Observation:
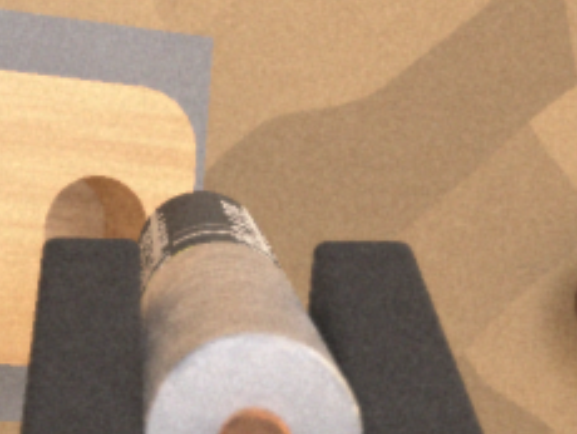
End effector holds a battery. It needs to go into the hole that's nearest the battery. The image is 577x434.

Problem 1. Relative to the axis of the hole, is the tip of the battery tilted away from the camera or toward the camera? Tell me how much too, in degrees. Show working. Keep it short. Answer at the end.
Tip at [200, 254]
30 mm back along its center line: [225, 342]
If it were straight, that would be at [337, 282]
The difference has a component of 90.1 px toward the camera
At about 10.72 px/mm, that's 90.1 / 10.72 = 8.4 mm
Its tail end leans asin(8.4 / 30) = 16° that way, so its tip points away from the camera
Answer: away, 16°
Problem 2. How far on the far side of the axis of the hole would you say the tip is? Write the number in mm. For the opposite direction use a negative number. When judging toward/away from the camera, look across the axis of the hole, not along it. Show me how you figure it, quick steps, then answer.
Tip at [200, 254], hole at [96, 230]
Gap along the axis ≈ 27.1 mm
Pushed straight in, it lands at [122, 237]
Its miss has a component of 26.5 px away from the camera
Scale that way ≈ 7.06 px/mm
Offset = 26.5 / 7.06 = 3.8 mm
Answer: 3.8
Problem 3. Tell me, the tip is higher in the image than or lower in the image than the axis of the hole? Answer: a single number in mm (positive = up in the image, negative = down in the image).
-0.2
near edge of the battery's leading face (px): [138, 237]
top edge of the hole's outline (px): [107, 176]
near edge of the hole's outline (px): [44, 220]
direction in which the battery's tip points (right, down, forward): [0.02, -0.01, 1.00]
